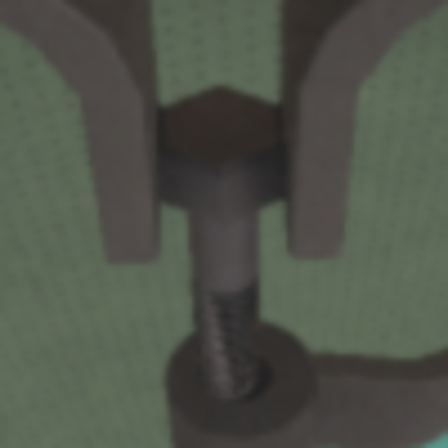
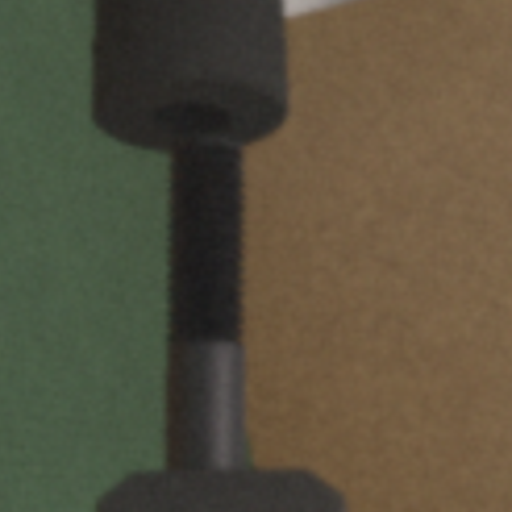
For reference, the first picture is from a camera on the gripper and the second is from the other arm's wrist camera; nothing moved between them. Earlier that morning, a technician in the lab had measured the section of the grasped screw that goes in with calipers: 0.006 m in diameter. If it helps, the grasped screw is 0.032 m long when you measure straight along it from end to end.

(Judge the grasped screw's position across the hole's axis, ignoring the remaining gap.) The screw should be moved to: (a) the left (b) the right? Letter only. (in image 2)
a
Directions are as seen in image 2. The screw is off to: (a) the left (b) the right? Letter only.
b
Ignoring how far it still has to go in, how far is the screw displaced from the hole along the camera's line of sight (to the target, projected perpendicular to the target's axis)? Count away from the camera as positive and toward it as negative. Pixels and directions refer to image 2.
+1 mm
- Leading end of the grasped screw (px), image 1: (227, 374)
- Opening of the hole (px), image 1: (241, 375)
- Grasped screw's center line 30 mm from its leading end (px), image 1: (220, 143)
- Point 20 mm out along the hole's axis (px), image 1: (239, 241)
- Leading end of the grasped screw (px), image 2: (206, 150)
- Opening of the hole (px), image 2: (190, 119)
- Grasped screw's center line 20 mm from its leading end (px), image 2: (205, 408)
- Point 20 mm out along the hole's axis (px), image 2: (193, 378)
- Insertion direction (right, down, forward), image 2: [-0.01, -0.98, 0.20]
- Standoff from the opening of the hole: 2 mm
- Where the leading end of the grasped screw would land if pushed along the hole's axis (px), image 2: (206, 125)
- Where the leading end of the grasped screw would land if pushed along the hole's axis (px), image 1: (228, 386)
